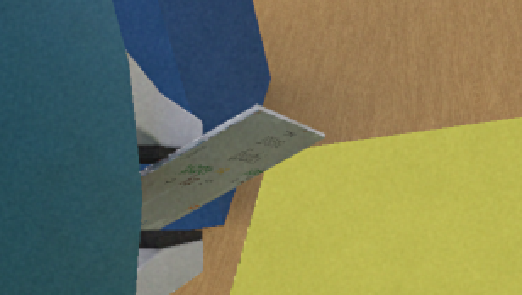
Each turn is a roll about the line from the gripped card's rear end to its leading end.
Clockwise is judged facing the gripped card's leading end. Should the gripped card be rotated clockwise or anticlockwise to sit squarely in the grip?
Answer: anticlockwise
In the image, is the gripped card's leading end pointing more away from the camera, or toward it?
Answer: away
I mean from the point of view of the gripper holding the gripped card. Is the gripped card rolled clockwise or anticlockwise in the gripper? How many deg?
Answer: anticlockwise, 28°
